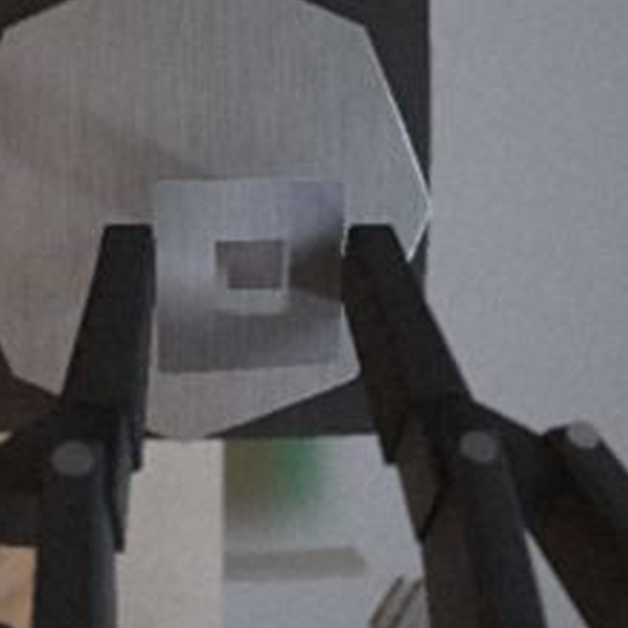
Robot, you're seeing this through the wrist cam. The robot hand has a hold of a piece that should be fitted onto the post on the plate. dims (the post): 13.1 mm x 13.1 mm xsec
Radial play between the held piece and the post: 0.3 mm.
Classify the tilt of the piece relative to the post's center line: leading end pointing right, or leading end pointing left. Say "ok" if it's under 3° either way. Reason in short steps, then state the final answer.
Leading end at [246, 273]
10 mm back along its center line: [260, 284]
If it were straight, that would be at [251, 284]
The difference has a component of 9.4 px right
At about 5.83 px/mm, that's 9.4 / 5.83 = 1.6 mm
Its back end leans asin(1.6 / 10) = 9° that way, so its leading end points left
=> Left
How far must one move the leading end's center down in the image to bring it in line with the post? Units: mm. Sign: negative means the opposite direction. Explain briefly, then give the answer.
Leading end at [246, 273], post at [261, 256]
Gap along the axis ≈ 6.6 mm
Pushed straight on, it lands at [244, 266]
Its miss has a component of 9.7 px down in the image
Scale that way ≈ 5.05 px/mm
Offset = 9.7 / 5.05 = 1.9 mm
=> -1.9
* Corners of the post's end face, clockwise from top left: [228, 223], [295, 223], [294, 289], [227, 289]
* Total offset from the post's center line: 3.9 mm
